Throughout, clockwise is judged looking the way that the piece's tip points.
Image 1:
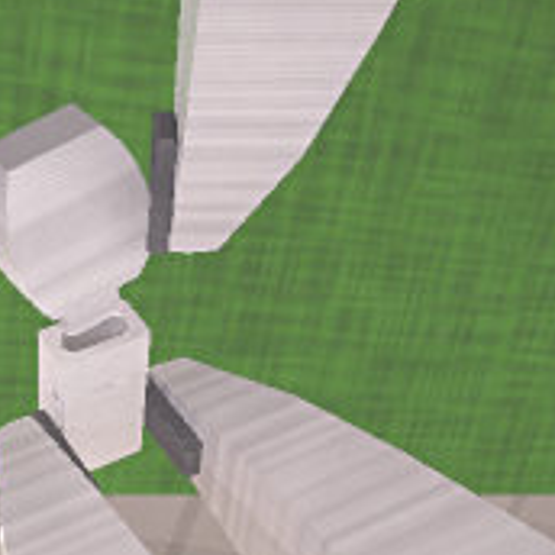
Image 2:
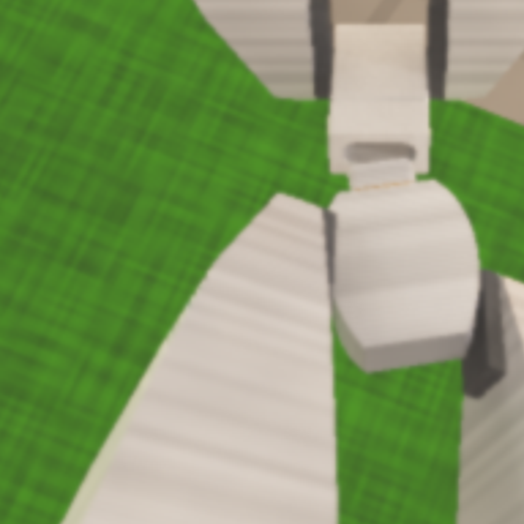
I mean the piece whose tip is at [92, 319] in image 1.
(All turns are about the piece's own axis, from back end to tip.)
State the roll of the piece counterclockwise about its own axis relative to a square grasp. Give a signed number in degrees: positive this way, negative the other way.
29.3
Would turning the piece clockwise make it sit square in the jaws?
yes
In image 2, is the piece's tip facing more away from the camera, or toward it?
away
